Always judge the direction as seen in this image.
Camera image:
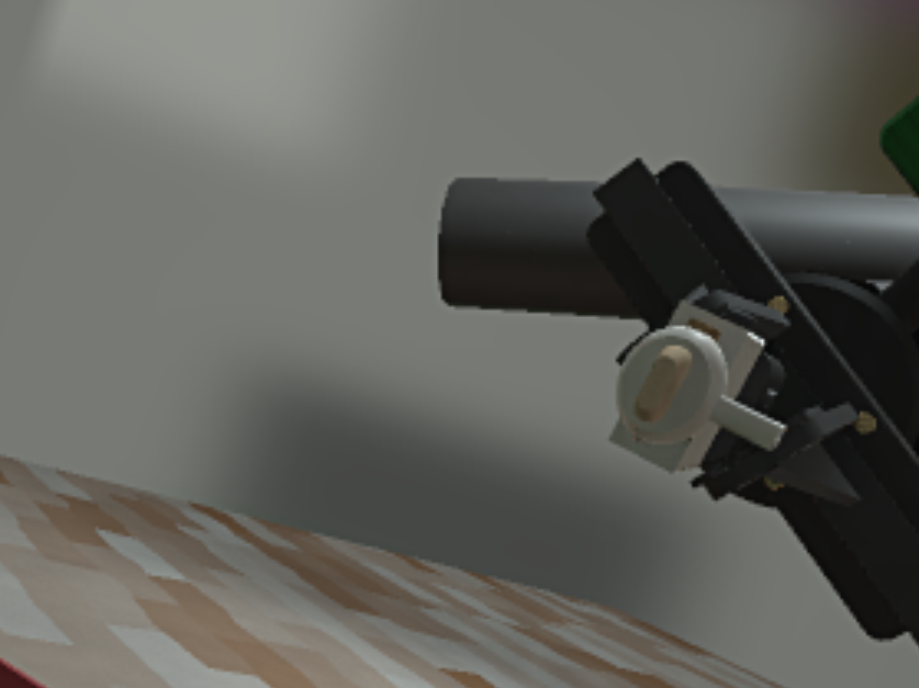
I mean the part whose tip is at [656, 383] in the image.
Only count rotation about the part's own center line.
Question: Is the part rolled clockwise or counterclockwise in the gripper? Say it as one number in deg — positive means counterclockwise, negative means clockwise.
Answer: 29
